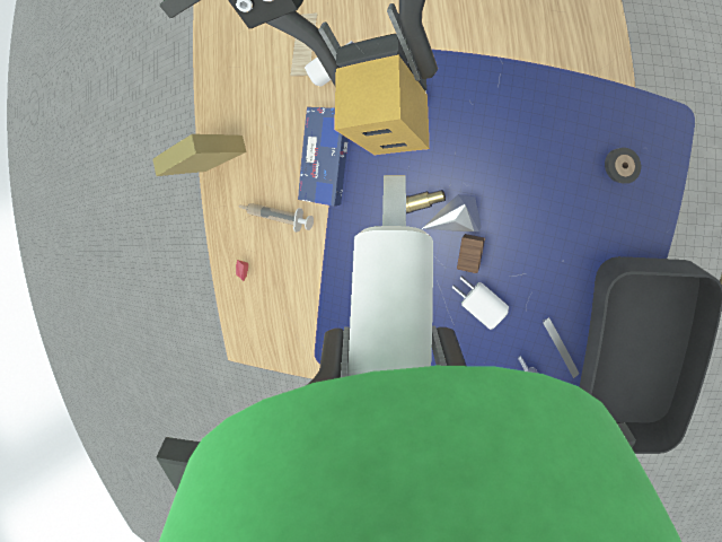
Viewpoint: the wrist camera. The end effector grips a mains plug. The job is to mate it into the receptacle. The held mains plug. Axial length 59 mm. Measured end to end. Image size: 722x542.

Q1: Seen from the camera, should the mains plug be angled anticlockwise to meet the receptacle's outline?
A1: Yes
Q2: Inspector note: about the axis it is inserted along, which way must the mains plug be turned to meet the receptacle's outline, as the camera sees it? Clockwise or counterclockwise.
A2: counterclockwise
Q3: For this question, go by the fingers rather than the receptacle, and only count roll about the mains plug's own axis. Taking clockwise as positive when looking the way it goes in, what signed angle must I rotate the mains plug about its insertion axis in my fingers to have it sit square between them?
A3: 6.9°
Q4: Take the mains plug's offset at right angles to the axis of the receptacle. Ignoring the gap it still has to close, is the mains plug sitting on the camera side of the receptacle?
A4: No
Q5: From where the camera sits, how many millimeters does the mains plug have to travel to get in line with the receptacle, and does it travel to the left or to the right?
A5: 2.9 mm, to the left
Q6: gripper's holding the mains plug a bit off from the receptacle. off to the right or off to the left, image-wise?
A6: to the right
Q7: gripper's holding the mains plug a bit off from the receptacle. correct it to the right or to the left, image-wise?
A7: to the left
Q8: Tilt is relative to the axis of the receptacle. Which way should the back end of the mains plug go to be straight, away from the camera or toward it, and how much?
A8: Away from the camera, 13.0 degrees.
